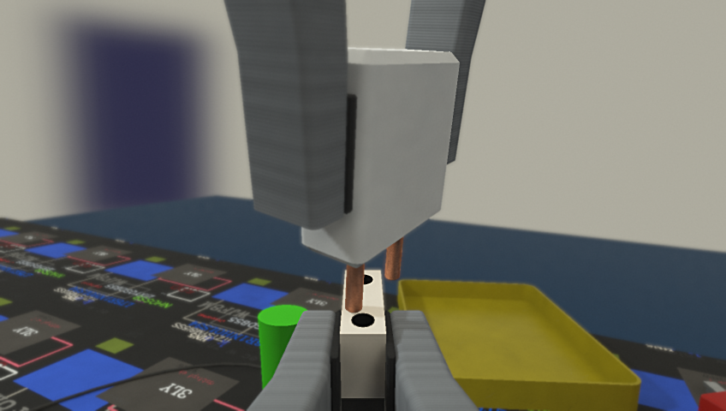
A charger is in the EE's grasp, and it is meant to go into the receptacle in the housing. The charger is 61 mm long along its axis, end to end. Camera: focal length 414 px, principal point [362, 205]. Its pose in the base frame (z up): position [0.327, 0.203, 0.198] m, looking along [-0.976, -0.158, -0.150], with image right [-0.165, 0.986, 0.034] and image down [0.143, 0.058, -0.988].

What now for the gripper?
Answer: Swing the charger's tail end 3 deg left, pivoting on its tip. Twist it 34 deg counterclockwise, as seen from its tail end. Shift the charger 3 mm left and 2 mm toward the camera. Then guide it straight in.

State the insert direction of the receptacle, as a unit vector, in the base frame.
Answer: [-0.20, 0.00, -0.98]

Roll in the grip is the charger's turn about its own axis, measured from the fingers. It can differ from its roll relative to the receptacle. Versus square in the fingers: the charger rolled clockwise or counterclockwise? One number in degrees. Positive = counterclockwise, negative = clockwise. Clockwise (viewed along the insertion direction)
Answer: 0

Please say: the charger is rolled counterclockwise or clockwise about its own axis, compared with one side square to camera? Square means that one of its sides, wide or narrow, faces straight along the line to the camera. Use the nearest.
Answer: Clockwise

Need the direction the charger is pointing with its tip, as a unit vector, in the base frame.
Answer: [-0.22, -0.05, -0.97]

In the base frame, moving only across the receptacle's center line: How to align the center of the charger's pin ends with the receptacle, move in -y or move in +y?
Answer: -y
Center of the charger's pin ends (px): [374, 292]
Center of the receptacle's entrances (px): [363, 298]
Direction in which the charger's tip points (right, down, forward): [-0.05, 0.93, 0.37]
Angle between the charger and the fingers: 0 deg

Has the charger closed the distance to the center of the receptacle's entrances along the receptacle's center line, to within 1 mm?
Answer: Yes
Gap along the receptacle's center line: 0 mm
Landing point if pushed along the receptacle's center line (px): [374, 293]
